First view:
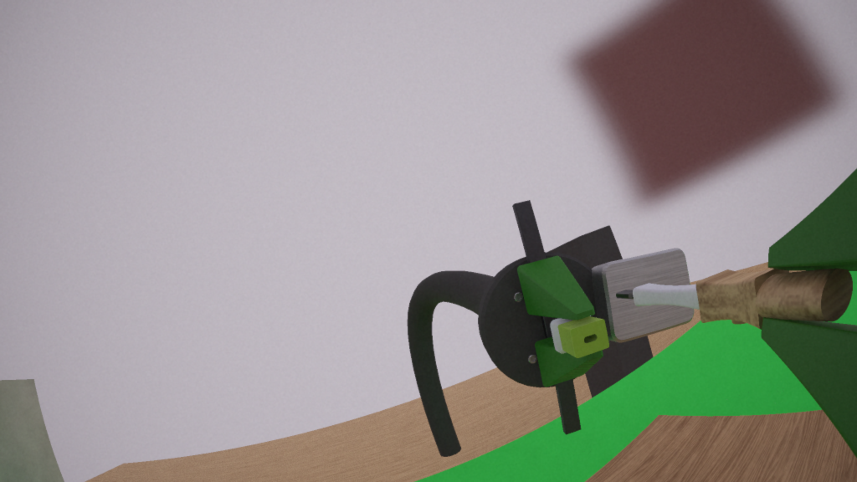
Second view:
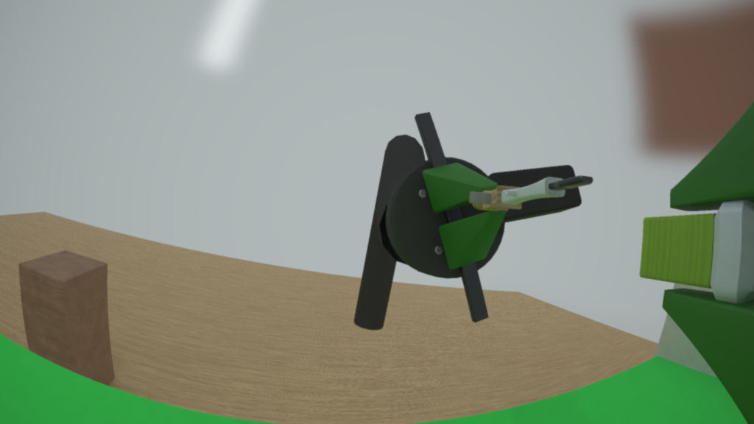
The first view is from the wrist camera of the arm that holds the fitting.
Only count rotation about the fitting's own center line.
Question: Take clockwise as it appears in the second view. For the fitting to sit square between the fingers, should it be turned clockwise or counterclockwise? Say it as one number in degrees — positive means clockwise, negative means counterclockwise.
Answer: -18
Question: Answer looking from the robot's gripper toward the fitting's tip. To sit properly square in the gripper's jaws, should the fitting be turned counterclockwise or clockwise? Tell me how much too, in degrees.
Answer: clockwise, 18°
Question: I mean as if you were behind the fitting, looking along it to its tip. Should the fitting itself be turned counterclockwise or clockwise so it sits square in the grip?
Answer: clockwise
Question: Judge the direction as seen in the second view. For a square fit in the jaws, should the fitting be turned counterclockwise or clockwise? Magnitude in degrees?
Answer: counterclockwise, 18°
